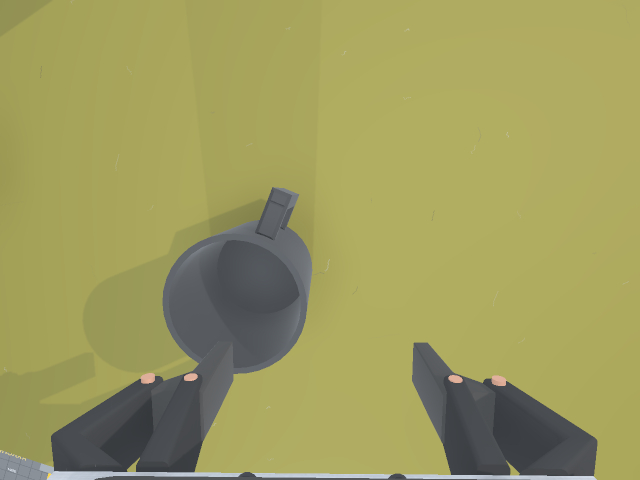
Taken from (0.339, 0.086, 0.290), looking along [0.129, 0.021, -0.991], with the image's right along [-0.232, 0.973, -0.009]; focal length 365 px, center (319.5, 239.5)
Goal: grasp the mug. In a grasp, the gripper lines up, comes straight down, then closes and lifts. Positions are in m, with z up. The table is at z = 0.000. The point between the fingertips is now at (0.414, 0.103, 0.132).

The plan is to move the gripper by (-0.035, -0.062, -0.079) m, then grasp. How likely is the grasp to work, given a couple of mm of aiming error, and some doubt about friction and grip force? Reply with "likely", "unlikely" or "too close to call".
likely
